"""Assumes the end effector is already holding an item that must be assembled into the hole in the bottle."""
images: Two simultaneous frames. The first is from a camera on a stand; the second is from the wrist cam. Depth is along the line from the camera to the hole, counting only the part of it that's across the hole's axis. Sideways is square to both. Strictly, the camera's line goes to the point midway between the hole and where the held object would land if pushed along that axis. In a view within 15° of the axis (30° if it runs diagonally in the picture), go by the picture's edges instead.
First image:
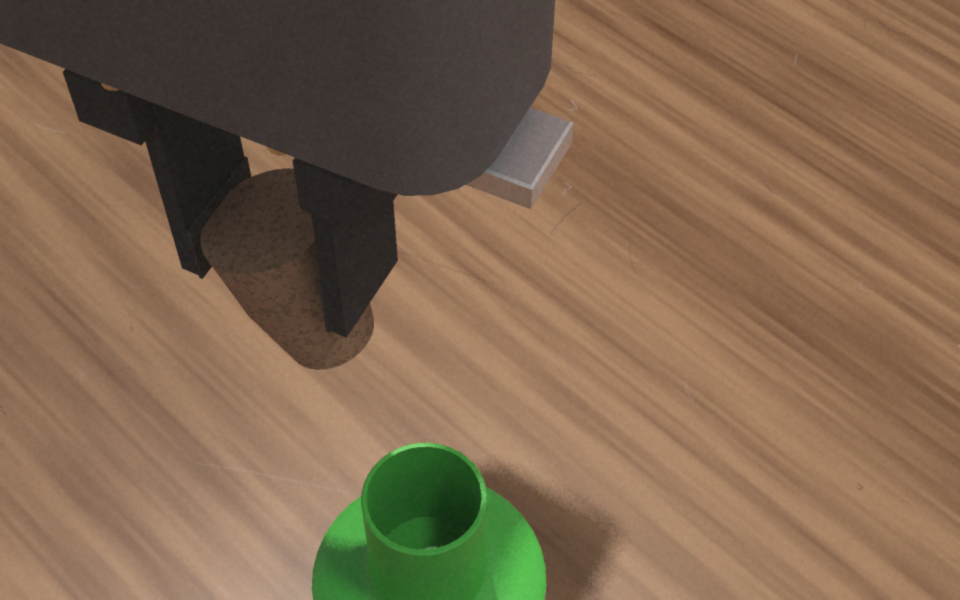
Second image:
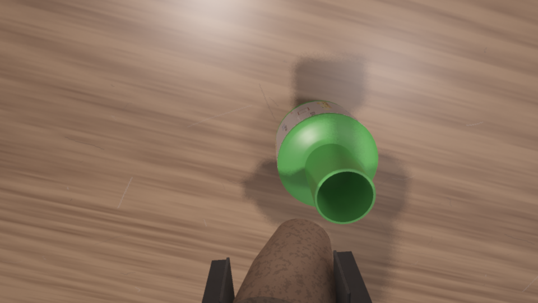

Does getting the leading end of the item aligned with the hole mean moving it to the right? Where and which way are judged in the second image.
Yes
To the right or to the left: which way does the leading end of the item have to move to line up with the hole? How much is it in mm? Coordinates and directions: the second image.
23 mm right
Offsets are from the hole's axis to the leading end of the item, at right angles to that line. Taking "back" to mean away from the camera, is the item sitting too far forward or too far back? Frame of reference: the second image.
too far forward
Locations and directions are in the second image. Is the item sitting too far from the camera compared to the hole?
No
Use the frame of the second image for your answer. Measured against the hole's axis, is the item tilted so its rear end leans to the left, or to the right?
Left
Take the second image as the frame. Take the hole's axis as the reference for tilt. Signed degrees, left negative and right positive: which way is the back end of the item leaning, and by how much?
-16°
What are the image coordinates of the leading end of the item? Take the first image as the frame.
(331, 332)
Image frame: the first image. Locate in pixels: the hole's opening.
(424, 496)
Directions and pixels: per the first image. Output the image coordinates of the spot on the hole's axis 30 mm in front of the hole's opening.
(420, 435)
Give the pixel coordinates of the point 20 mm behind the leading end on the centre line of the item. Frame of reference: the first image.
(299, 277)
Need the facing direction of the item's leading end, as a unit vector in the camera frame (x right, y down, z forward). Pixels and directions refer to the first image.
[0.27, 0.62, 0.74]
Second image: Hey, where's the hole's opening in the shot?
(345, 197)
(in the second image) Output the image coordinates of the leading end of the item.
(302, 242)
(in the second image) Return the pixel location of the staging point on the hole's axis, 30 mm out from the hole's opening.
(361, 230)
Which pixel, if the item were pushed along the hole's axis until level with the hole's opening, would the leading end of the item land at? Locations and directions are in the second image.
(292, 188)
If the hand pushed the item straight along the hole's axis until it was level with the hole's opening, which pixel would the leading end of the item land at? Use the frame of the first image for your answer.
(346, 433)
